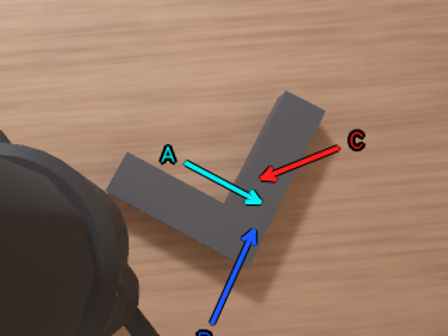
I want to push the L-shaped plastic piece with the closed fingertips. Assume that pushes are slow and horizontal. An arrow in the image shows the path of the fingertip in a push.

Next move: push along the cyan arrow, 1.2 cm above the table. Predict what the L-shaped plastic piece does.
It slides along with almost no turn.
